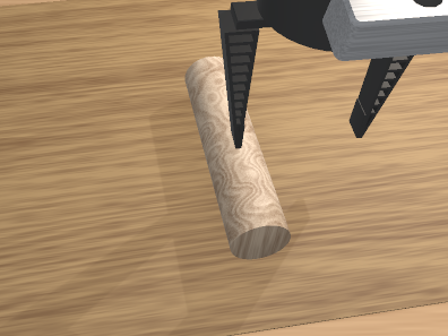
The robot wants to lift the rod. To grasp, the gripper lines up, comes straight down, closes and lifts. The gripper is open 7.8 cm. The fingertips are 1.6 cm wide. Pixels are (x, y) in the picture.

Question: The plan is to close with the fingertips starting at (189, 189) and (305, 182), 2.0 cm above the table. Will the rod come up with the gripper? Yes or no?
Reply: Yes
